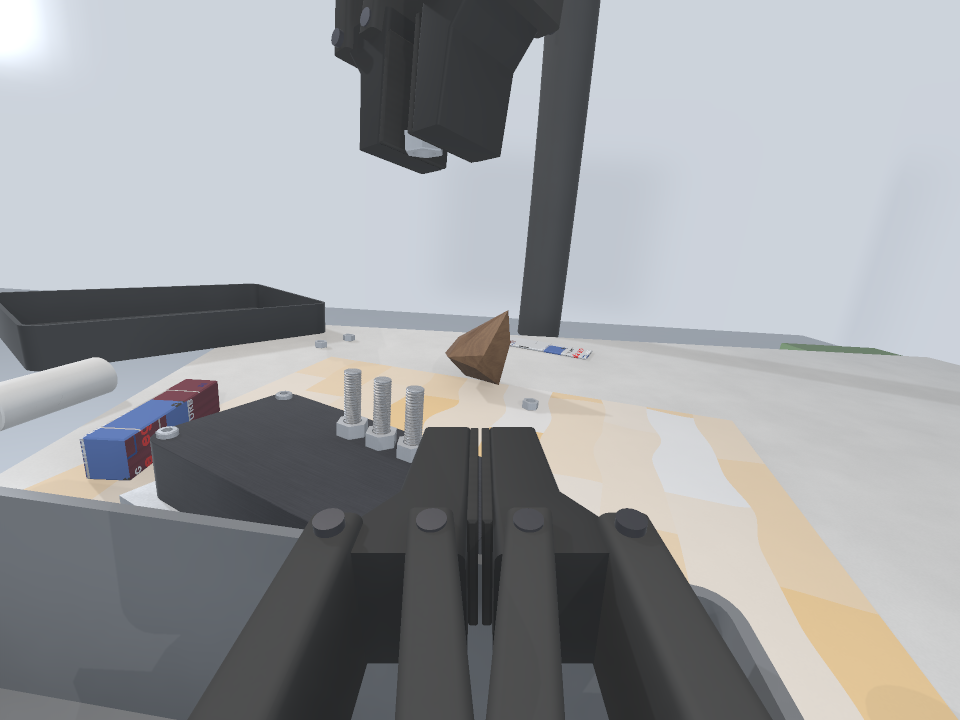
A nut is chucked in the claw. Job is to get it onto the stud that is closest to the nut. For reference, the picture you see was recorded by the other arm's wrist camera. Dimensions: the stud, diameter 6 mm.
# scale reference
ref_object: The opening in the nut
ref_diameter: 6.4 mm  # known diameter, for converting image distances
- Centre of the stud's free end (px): (415, 388)
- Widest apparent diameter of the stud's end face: 18 px
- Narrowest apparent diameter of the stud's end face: 6 px
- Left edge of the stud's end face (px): (406, 387)
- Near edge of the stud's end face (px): (415, 391)
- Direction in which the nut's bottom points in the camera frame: [0.00, 0.98, 0.20]
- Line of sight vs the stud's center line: 70°
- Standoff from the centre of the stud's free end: 6.9 cm
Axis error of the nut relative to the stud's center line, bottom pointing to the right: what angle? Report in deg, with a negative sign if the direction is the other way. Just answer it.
4
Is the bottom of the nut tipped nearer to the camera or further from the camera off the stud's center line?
Nearer
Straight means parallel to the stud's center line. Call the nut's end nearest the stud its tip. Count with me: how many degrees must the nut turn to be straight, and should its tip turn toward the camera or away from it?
5 degrees, away from the camera.
